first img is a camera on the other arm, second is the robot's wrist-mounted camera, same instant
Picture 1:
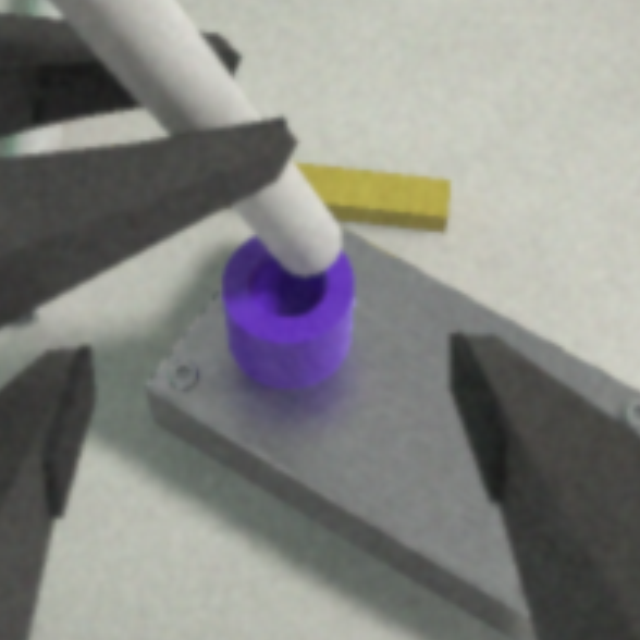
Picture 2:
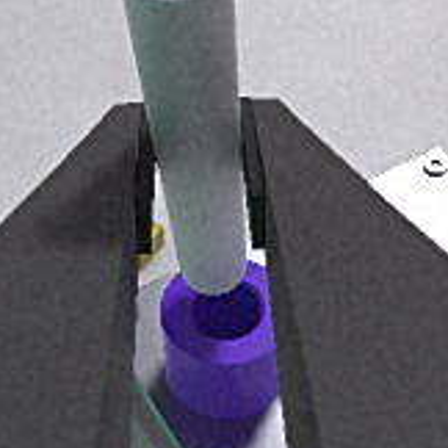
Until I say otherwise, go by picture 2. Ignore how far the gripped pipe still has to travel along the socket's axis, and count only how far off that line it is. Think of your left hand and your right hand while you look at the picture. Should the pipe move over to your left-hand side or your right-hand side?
It should move over to the right-hand side.
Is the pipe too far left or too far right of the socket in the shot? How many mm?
Left, 2.0 mm
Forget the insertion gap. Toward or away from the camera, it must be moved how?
Toward the camera
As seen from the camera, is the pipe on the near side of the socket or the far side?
far
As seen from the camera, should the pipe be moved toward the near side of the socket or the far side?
near
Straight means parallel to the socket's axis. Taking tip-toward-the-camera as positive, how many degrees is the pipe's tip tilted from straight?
-19 degrees
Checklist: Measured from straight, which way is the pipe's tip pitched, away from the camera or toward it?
The tip is pitched 19° away from the camera.
